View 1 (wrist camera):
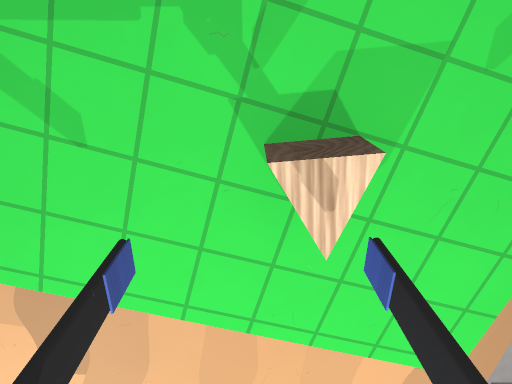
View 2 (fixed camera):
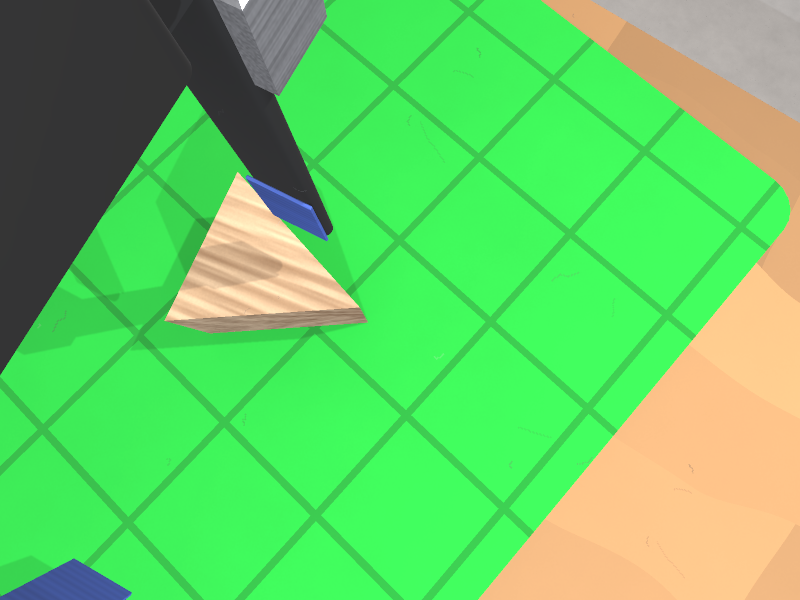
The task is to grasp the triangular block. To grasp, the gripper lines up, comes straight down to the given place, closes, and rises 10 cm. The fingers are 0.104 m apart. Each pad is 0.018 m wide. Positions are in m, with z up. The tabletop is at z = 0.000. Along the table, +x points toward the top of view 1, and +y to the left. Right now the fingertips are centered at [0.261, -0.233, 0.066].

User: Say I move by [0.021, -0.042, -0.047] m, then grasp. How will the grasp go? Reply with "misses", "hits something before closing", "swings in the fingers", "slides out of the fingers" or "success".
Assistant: success

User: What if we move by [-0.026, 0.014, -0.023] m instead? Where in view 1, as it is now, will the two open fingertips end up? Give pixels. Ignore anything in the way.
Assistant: [128, 272] and [319, 271]

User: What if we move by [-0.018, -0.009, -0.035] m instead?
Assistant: [174, 248] and [355, 246]

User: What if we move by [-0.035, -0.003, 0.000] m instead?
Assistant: [150, 317] and [362, 315]

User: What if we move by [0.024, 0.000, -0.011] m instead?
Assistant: [133, 195] and [364, 194]
